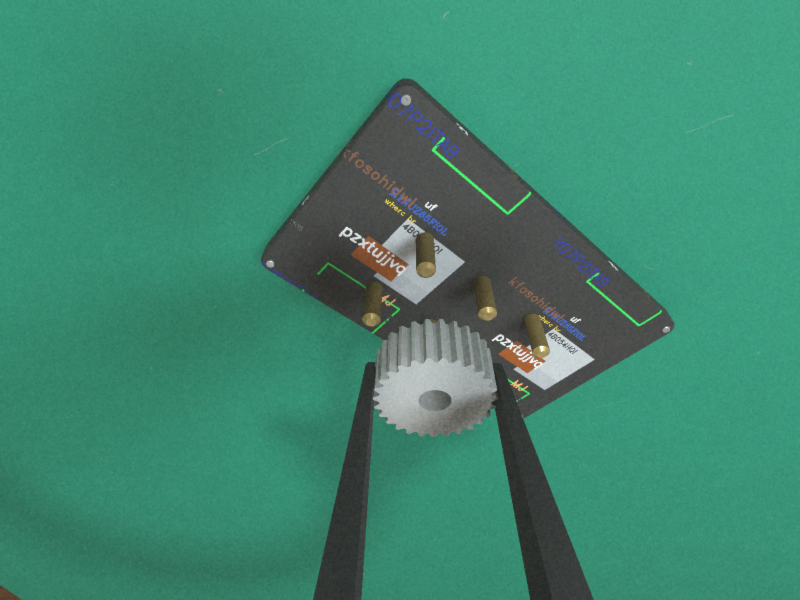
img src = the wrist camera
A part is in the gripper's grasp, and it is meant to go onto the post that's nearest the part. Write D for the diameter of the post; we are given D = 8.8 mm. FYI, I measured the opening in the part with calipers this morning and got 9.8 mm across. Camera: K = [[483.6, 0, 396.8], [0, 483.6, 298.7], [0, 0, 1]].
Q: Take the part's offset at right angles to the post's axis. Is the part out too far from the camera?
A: No
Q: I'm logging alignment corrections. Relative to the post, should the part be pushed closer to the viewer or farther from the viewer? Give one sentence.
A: It should be pushed farther from the viewer.
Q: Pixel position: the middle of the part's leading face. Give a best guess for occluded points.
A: (433,361)
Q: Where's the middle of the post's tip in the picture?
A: (426,272)
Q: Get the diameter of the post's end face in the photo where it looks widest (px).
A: 12
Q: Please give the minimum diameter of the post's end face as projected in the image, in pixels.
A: 9
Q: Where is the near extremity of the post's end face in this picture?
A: (426,267)
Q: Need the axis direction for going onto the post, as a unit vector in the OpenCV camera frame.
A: [0.02, -0.64, 0.77]
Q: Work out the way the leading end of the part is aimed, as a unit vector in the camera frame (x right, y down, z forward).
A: [0.02, -0.64, 0.77]
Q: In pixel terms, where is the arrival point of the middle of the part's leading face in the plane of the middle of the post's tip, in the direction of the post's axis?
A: (427,248)
